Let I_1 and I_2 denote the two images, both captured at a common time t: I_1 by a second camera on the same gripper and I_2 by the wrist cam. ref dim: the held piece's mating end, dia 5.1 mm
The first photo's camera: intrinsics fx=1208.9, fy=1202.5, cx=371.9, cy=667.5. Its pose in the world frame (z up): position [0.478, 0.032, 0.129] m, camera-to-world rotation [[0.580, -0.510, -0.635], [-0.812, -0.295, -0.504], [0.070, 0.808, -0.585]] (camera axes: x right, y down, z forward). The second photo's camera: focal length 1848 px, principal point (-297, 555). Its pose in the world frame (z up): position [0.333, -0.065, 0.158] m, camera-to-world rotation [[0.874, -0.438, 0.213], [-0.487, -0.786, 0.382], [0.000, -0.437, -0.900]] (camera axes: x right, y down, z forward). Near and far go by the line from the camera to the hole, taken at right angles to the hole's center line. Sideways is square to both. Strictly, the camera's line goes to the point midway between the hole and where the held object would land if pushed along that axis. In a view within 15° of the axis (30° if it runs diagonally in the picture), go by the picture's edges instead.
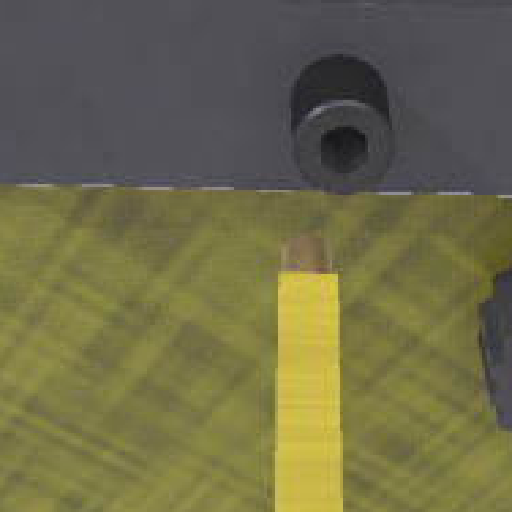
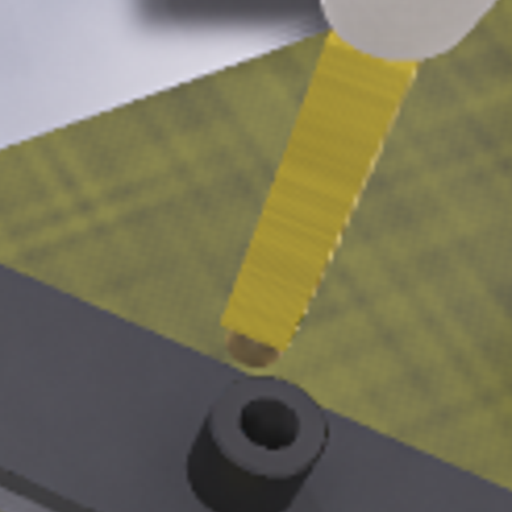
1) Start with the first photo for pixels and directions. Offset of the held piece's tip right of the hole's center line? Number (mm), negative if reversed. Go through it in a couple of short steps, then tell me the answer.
Tip at (306, 253), hole at (344, 151)
Gap along the axis ≈ 14.5 mm
Pushed straight in, it lands at (301, 174)
Its miss has a component of 44.0 px left
Scale that way ≈ 9.13 px/mm
Offset = 44.0 / 9.13 = 4.8 mm
Answer: -4.8
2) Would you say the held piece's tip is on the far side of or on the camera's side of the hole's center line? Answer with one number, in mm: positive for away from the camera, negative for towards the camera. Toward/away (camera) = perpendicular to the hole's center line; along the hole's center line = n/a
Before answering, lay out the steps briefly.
The first photo: tip at (306, 253), hole at (344, 151)
The second photo: tip at (254, 343), hole at (270, 423)
Let g be the gap along the axis, d the offset away from the first photo's camera, and s the offset to the right in the first photo
s ≈ -4.8 mm
In the first photo it looks 9.3 mm out along the axis: 0.51 g + 0.86 d + 0.03 s = 9.3
In the second photo it looks 5.6 mm out along the axis: 0.56 g - 0.82 d + 0.12 s = 5.6
Solving: g = 14.5 mm, d = 2.4 mm
Answer: 2.4
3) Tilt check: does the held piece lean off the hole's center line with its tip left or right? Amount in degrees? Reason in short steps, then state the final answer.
Tip at (306, 253)
30 mm back along its center line: (307, 476)
If it were straight, that would be at (319, 457)
The difference has a component of 14.7 px left
At about 11.17 px/mm, that's 14.7 / 11.17 = 1.3 mm
Its back end leans asin(1.3 / 30) = 2° that way, so its tip points right
Answer: 2° right
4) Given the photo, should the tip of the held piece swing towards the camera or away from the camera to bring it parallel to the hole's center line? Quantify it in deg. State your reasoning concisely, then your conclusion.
Tip at (306, 253)
30 mm back along its center line: (307, 476)
If it were straight, that would be at (319, 457)
The difference has a component of 19.2 px away from the camera
At about 8.04 px/mm, that's 19.2 / 8.04 = 2.4 mm
Its back end leans asin(2.4 / 30) = 5° that way, so its tip points towards the camera
Answer: 5° away
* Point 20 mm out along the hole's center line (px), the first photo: (355, 262)
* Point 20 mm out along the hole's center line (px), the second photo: (335, 305)
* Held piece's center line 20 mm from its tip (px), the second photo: (307, 216)
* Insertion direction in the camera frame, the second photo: [0.00, 0.44, 0.90]
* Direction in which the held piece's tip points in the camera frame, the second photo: [0.07, 0.38, 0.92]
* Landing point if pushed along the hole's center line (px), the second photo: (213, 425)
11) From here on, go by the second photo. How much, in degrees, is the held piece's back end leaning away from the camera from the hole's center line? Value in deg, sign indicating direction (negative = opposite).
-5
